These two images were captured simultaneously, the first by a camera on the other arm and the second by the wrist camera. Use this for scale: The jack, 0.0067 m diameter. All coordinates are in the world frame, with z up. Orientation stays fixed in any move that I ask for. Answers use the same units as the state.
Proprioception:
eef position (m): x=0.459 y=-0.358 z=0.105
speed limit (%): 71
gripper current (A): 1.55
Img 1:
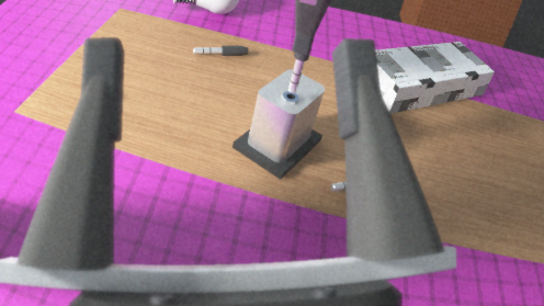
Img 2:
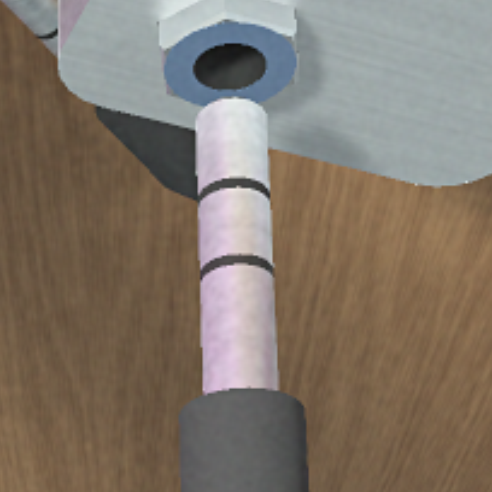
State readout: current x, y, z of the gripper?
x=0.459 y=-0.358 z=0.105
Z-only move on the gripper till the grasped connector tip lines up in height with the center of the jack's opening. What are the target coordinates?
x=0.459 y=-0.358 z=0.100
